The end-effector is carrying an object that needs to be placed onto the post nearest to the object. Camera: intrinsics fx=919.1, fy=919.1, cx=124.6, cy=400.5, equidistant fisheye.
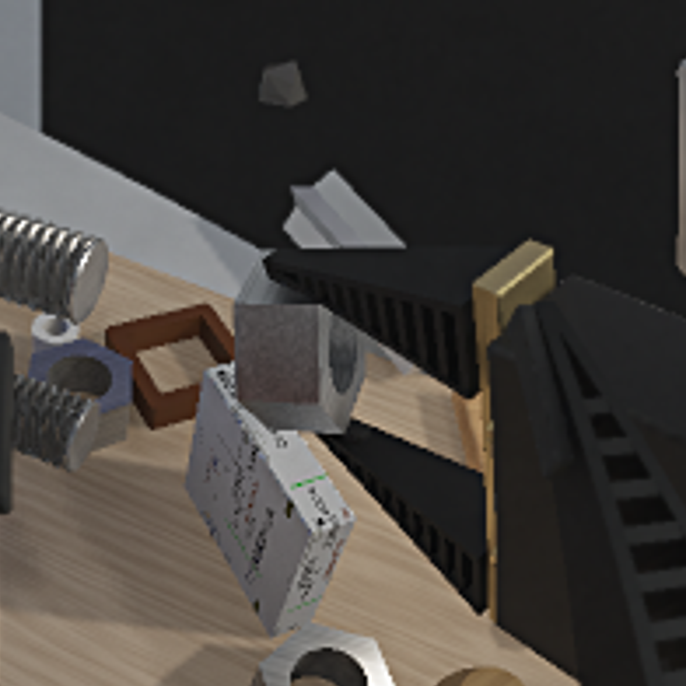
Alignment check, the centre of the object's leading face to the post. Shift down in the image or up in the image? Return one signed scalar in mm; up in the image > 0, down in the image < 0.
0.2

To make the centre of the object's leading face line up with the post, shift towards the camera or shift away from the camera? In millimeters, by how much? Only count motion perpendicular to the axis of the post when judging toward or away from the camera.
Hard to tell from this view: somewhere between 4.0 mm towards and 9.0 mm away. I'd look again from closer, or from another side.

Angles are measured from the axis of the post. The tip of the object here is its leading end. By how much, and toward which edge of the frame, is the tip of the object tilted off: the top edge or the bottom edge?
16.0° toward the bottom edge

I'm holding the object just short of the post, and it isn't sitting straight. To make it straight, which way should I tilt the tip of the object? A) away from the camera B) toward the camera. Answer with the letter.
B
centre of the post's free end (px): (91, 282)
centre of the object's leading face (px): (264, 341)
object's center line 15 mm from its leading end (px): (322, 342)
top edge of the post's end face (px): (104, 242)
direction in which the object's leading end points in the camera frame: [-0.87, -0.05, 0.50]
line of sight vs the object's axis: 68.6°
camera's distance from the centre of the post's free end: 23.7 cm
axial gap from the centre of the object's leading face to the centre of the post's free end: 47.0 mm
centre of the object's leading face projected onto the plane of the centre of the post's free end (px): (91, 283)
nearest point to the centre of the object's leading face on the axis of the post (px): (264, 340)
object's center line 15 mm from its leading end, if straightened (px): (322, 360)
